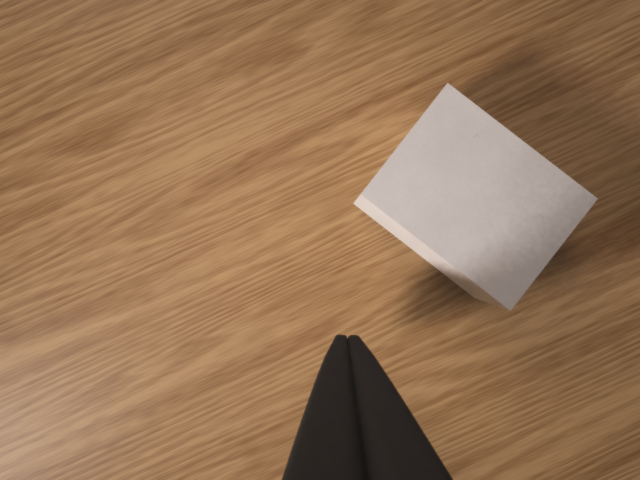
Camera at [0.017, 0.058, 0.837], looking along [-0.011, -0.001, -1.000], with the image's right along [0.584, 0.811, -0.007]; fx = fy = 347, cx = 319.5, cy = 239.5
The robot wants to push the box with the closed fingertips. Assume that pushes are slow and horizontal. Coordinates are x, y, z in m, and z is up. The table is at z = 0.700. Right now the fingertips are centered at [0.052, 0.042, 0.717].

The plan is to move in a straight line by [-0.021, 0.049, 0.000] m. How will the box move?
It slides, and turns clockwise by about 10° (seen from above).

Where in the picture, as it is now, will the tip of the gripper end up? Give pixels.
[425, 221]

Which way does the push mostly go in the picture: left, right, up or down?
up

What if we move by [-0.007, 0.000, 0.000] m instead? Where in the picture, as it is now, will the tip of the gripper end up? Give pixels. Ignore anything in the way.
[333, 337]

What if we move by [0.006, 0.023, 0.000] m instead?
[412, 329]
